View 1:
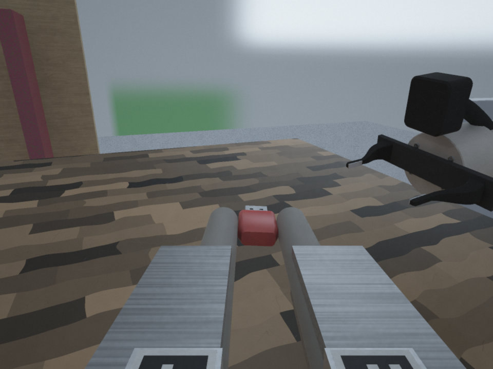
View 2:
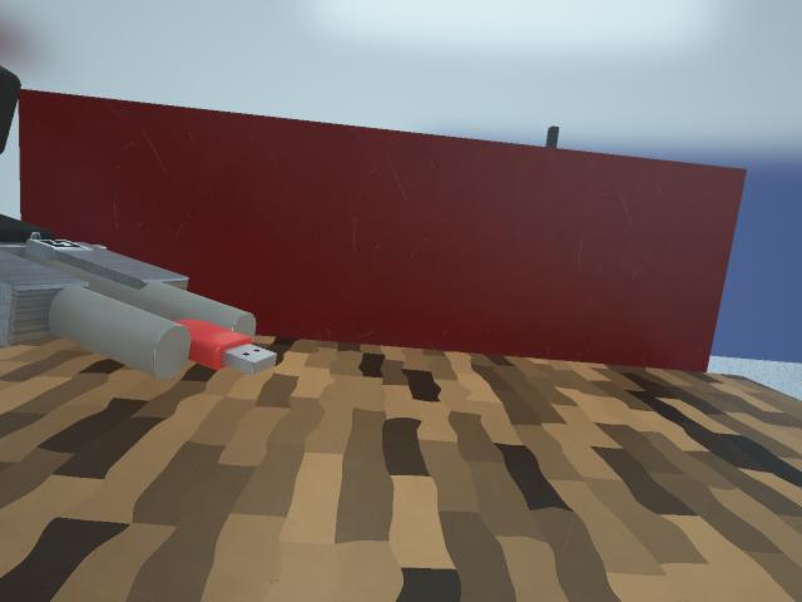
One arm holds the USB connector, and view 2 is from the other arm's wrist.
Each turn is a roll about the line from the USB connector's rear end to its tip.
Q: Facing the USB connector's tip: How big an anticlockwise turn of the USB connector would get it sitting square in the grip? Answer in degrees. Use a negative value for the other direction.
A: -3
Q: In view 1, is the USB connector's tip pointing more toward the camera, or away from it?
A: away
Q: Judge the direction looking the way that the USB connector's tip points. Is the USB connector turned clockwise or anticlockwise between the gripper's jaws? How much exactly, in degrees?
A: clockwise, 3°
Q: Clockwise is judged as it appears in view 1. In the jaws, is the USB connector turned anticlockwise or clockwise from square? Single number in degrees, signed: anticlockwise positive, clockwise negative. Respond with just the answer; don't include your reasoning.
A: -3
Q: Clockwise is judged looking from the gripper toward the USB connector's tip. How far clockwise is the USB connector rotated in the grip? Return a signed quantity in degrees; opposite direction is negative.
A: 3
